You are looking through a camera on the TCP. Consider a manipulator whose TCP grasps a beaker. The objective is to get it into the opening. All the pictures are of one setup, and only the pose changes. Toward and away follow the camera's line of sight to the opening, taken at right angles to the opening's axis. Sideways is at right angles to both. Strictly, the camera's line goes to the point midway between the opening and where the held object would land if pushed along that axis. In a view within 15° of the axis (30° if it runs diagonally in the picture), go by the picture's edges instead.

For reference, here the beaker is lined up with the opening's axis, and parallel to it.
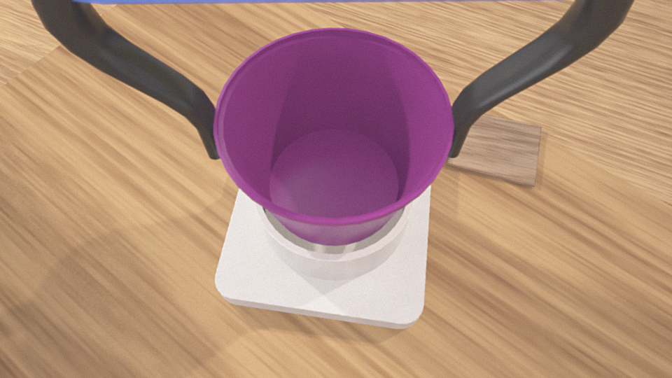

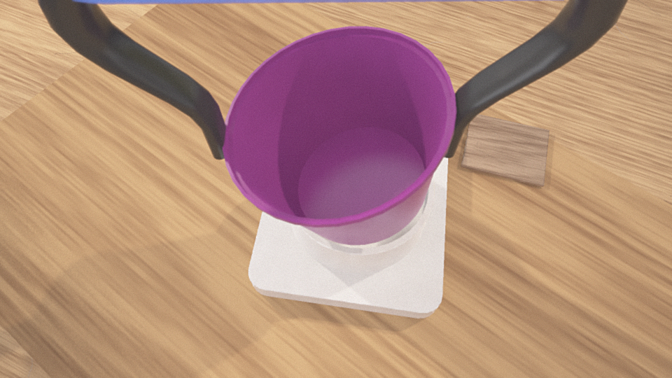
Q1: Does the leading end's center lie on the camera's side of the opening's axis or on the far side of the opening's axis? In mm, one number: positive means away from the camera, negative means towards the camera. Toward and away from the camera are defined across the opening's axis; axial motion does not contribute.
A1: -7.2
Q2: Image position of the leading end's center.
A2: (360, 182)
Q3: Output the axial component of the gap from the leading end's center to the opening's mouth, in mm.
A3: 14.1 mm

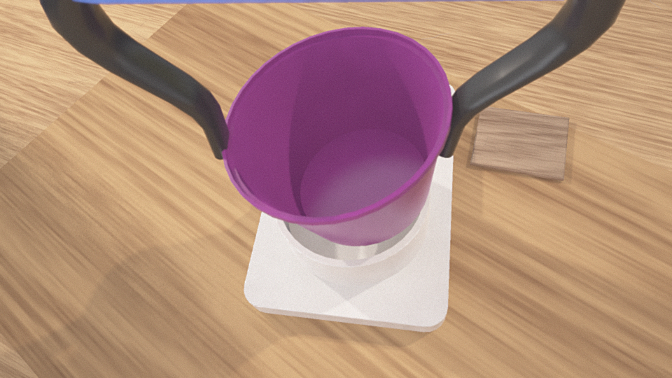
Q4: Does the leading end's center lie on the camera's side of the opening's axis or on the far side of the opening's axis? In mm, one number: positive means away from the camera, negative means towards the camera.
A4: -0.9
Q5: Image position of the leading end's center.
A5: (362, 183)
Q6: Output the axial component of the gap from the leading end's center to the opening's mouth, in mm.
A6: 5.5 mm

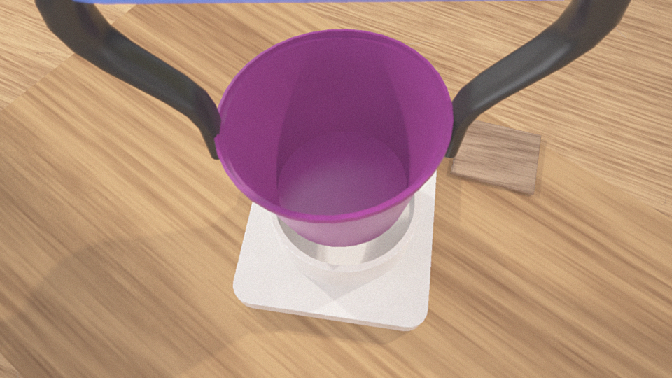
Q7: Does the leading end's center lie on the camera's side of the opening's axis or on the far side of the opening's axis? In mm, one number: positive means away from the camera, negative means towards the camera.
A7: -0.8
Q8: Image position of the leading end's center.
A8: (341, 185)
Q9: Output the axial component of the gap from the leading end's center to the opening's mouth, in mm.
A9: 13.1 mm

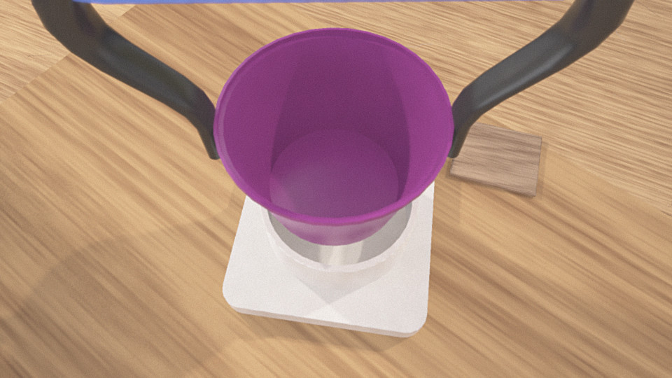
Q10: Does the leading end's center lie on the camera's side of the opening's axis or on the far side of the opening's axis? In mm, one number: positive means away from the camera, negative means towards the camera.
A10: 2.2
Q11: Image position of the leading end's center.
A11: (333, 183)
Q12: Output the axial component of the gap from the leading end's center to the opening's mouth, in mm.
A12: 5.9 mm

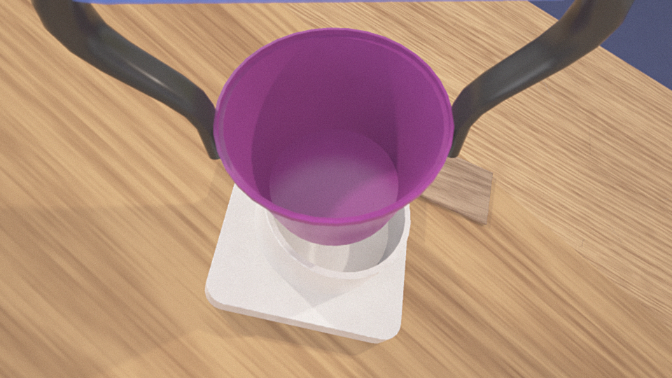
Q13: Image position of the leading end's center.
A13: (333, 183)
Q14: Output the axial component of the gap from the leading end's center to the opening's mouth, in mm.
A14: 11.0 mm

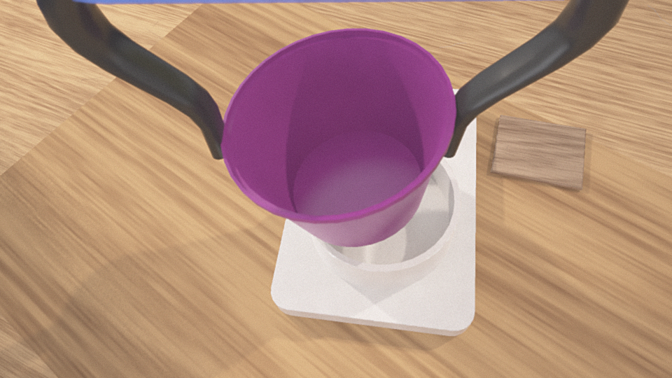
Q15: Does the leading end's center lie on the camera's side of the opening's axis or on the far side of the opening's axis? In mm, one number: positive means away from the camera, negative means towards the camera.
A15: 0.3
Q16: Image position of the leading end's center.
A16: (356, 184)
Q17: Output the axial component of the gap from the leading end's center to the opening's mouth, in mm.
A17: 9.9 mm

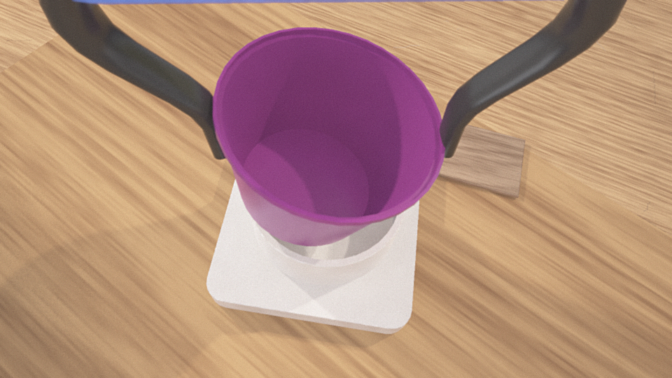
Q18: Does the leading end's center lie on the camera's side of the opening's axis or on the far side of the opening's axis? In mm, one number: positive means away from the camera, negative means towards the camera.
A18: -0.3
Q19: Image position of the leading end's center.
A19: (306, 183)
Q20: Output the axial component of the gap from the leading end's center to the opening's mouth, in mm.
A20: 5.2 mm
